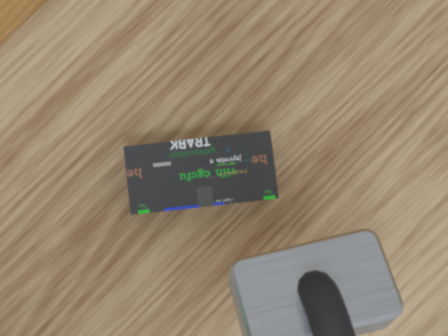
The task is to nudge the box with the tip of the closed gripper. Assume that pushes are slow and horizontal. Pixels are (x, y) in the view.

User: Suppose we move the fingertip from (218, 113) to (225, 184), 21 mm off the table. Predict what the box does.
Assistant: It slides, and turns clockwise by about 35° (seen from above).
